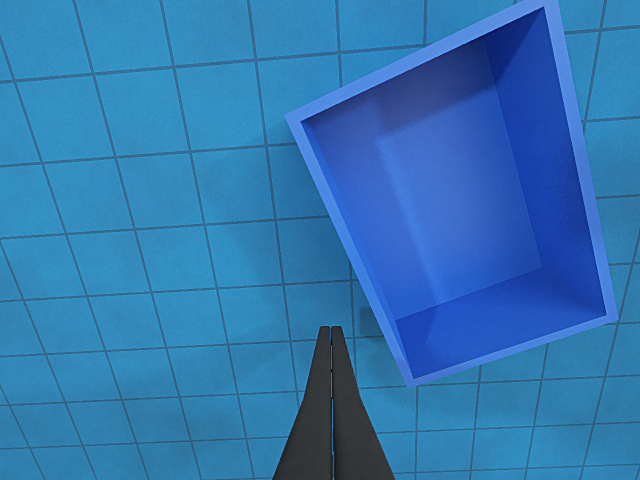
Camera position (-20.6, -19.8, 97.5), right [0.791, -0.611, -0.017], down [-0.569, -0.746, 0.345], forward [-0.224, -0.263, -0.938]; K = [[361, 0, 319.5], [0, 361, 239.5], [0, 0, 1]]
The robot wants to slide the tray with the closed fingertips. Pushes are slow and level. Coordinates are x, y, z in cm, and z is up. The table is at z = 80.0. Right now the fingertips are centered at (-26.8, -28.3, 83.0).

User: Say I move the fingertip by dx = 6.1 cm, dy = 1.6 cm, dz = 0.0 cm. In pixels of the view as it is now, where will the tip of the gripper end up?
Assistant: (420, 243)

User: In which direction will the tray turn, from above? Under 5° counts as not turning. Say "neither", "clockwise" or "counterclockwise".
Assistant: neither

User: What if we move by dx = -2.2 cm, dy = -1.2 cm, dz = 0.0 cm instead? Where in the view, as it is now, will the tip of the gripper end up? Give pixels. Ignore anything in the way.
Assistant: (310, 377)

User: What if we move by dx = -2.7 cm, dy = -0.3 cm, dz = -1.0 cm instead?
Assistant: (293, 356)
